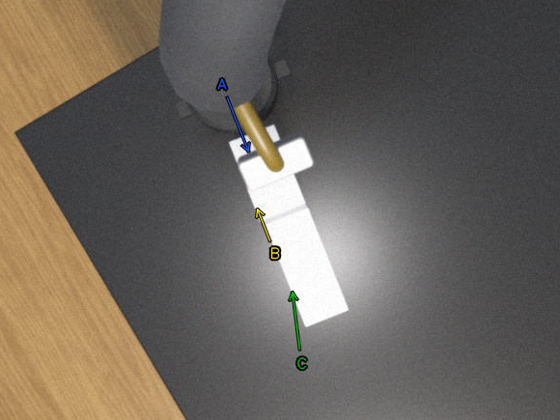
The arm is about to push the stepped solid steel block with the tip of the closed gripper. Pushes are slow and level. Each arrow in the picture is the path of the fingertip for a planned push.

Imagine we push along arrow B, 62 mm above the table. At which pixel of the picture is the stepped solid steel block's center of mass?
(278, 198)

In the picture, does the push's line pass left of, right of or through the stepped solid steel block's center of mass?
Left of it

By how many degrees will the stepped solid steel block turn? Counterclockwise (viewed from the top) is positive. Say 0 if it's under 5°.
-6
